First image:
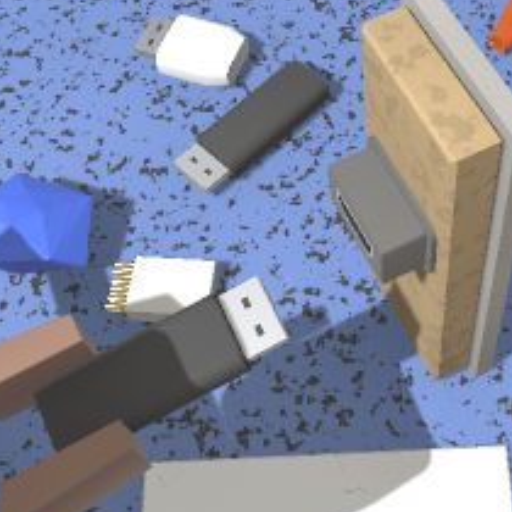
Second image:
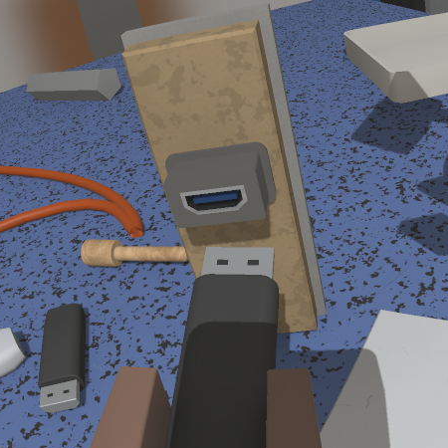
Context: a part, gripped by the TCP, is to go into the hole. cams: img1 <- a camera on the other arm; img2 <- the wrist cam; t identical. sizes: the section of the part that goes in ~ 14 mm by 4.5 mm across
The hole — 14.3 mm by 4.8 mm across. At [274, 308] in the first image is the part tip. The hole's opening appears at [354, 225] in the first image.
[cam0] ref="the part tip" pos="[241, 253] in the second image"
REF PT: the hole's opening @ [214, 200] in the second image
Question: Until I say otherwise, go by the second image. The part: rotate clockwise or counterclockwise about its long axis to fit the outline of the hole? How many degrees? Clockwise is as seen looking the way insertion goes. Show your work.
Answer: Across its tip, its midline runs from [208, 253] to [274, 253]
Matched to the hole, that would run from [209, 255] to [274, 250]
So it's rolled about 8° clockwise
So: counterclockwise, 8°
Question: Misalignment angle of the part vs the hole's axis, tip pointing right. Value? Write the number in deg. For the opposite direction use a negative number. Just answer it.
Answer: -3
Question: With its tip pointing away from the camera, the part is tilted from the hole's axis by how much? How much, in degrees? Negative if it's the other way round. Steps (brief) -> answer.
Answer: If it were straight, the part would be seen about 40° from end-on
It's seen about 50° from end-on
Its back end leans 50 - 40 = 10° farther from the camera, so its tip points closer to the camera
So: -10
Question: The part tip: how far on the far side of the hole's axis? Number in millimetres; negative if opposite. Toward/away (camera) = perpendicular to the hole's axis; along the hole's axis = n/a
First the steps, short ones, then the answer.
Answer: The second image: tip at [241, 253], hole at [214, 200]
The first image: tip at [274, 308], hole at [354, 225]
Let g be the gap along the axis, d the offset away from the second image's camera, and s the offset to the right in the second image
s ≈ 8.5 mm
In the second image it looks 9.1 mm out along the axis: 0.57 g + 0.82 d - 0.05 s = 9.1
In the first image it looks 21.0 mm out along the axis: 0.98 g + 0.19 d - 0.01 s = 21.0
Solving: g = 22.3 mm, d = -3.9 mm
So: -3.9
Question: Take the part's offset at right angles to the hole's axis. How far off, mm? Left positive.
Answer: -8.5 mm
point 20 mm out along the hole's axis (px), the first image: [266, 266]
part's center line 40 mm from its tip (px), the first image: [93, 405]
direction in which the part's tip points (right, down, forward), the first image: [0.88, -0.47, 0.02]
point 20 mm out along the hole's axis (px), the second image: [200, 251]
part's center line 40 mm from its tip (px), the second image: [219, 436]
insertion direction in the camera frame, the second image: [0.04, -0.45, 0.89]
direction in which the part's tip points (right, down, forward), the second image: [0.03, -0.60, 0.80]
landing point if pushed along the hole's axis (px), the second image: [251, 195]
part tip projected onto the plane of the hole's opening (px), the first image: [376, 261]
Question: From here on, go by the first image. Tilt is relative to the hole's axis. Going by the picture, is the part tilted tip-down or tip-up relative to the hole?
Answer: tip-up
